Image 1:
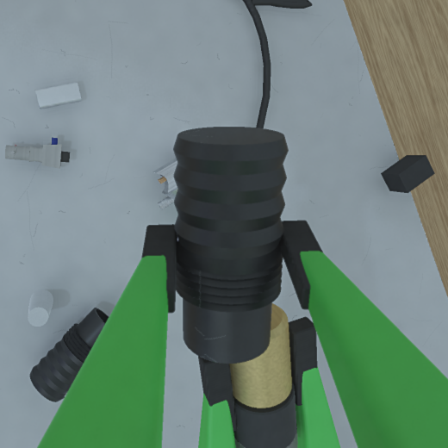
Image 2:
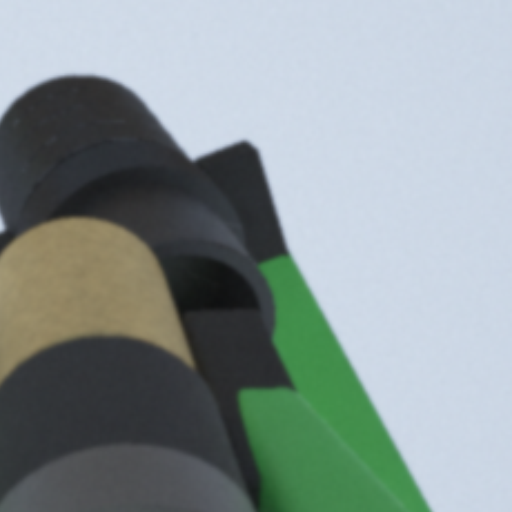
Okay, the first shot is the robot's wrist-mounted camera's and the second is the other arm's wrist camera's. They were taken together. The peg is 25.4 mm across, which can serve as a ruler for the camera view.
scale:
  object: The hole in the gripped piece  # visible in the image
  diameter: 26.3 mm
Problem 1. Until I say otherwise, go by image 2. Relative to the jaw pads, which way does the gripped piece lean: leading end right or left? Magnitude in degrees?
right, 2°
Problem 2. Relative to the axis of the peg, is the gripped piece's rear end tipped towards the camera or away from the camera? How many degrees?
towards, 4°
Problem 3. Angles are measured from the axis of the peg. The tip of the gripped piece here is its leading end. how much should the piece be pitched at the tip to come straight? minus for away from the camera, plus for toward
+4°
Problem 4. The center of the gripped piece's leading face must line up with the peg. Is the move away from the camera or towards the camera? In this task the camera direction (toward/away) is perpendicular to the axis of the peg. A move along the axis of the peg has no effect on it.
towards
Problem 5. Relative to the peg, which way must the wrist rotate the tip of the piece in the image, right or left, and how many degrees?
Left, 7 degrees
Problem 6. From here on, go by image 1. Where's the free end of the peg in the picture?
(254, 315)
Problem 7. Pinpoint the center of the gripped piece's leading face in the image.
(226, 335)
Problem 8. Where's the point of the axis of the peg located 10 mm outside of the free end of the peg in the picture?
(252, 293)
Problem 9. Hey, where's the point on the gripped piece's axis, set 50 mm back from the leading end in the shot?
(228, 203)
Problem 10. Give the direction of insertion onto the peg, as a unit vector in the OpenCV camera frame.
[0.13, 0.93, 0.35]
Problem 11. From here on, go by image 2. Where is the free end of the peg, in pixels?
(74, 295)
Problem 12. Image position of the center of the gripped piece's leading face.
(175, 335)
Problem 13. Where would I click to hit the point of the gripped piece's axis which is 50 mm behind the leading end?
(95, 197)
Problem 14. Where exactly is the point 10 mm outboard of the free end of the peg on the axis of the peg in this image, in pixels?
(68, 264)
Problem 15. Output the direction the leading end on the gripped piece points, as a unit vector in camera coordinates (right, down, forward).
[0.16, 0.42, -0.89]
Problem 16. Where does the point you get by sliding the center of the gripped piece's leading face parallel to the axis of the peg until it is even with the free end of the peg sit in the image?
(178, 343)
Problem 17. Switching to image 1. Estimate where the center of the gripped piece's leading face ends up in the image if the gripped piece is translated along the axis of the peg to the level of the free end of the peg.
(226, 340)
